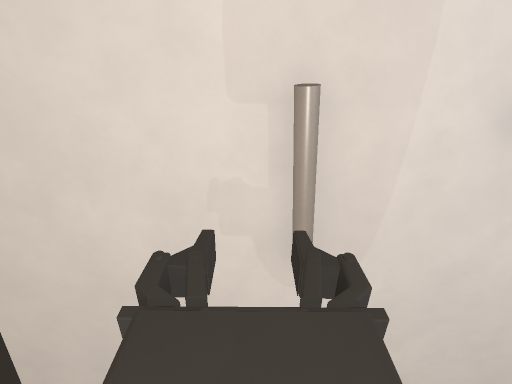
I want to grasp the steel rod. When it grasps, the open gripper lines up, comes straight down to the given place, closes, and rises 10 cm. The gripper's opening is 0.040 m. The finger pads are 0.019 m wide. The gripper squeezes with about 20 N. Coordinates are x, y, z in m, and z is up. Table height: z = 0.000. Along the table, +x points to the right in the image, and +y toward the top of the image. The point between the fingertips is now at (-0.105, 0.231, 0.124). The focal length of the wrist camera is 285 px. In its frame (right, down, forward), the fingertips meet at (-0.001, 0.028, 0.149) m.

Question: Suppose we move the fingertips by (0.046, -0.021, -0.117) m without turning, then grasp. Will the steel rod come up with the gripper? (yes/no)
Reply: yes
